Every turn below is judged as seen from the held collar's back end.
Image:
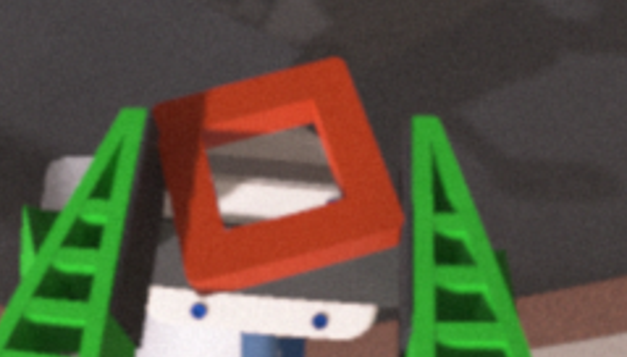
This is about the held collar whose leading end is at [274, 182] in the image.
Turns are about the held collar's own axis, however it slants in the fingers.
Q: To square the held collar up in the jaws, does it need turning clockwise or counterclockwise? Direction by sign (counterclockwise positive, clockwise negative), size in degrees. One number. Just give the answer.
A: -18.9
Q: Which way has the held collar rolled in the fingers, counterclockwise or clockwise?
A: Counterclockwise
